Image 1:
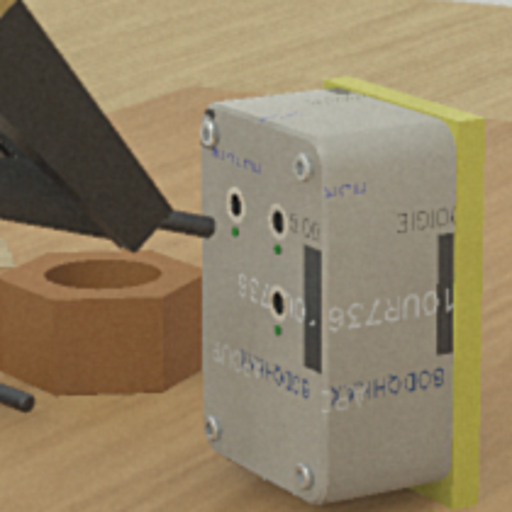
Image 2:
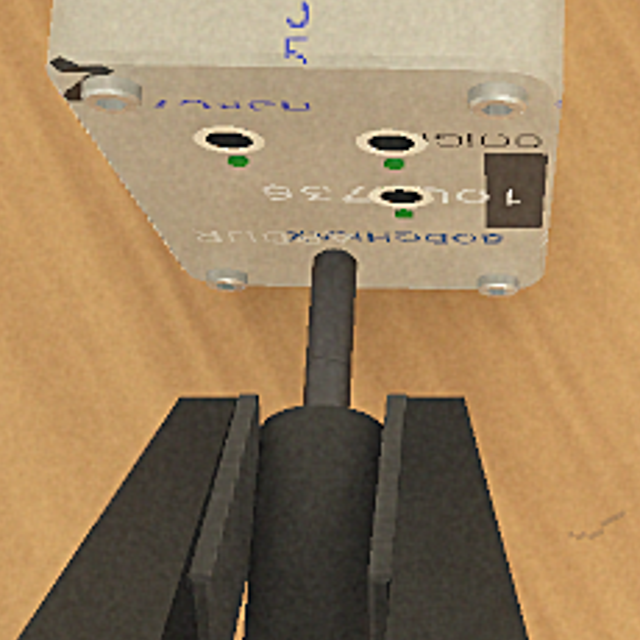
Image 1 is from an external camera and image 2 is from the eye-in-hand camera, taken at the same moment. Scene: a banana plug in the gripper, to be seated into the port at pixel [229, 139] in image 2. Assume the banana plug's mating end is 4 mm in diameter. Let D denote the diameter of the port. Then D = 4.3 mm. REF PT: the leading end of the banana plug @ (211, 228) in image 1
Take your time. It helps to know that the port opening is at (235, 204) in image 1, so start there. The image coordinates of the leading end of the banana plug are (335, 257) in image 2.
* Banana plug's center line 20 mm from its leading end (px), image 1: (115, 209)
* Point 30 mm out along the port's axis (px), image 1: (86, 225)
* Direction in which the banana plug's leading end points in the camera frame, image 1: [0.81, 0.13, 0.56]
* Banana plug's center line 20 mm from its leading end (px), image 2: (323, 456)
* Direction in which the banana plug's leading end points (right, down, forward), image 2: [0.00, -0.86, 0.52]
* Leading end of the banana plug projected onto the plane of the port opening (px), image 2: (340, 144)
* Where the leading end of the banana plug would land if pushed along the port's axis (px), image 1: (264, 220)
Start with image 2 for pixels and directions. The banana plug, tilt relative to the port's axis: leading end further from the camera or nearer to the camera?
Further
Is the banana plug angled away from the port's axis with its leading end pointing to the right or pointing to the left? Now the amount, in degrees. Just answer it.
1° right
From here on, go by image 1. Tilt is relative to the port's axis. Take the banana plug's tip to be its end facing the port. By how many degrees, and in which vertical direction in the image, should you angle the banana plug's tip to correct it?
16° up
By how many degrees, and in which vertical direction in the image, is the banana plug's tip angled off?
16° down
